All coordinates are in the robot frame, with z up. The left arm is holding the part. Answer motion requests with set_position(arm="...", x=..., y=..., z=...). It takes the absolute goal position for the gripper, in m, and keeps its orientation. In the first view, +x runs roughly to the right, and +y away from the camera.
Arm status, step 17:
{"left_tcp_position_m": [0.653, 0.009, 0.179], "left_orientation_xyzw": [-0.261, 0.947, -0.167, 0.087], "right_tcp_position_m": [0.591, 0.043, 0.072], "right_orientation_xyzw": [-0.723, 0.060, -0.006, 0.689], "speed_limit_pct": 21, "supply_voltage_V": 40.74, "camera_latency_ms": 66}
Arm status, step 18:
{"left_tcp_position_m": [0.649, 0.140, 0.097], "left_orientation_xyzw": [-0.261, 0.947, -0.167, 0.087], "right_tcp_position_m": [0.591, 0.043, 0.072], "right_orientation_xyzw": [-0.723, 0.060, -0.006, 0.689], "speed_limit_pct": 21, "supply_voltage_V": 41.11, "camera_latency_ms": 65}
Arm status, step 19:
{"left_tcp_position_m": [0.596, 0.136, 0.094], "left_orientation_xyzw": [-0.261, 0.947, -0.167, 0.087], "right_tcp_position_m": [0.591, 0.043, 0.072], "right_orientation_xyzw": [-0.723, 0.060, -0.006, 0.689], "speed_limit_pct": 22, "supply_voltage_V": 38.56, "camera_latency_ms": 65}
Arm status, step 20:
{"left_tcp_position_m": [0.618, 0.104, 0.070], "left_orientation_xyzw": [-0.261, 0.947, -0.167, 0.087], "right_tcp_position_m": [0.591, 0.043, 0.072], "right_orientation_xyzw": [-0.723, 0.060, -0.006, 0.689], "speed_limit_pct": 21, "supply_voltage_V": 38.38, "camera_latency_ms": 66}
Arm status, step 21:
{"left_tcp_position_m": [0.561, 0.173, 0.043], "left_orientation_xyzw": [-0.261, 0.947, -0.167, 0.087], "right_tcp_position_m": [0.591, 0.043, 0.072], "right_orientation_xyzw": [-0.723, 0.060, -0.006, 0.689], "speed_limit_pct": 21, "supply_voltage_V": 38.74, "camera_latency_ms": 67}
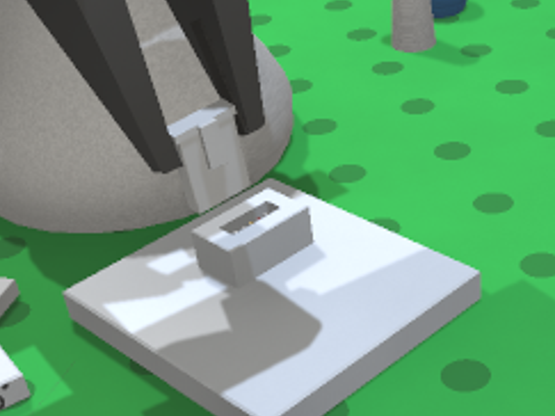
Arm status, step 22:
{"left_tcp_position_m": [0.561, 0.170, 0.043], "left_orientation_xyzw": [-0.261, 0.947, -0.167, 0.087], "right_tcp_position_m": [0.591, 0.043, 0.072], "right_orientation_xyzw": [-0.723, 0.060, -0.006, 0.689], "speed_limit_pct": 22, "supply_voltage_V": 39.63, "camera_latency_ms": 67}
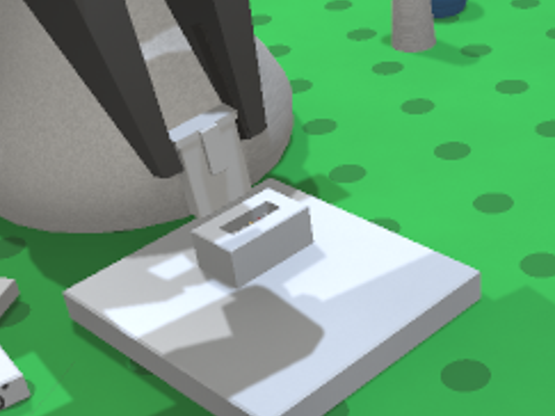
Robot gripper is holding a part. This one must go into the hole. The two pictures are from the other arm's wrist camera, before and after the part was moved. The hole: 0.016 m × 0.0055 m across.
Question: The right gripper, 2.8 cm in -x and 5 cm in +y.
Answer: set_position(arm="right", x=0.563, y=0.093, z=0.072)
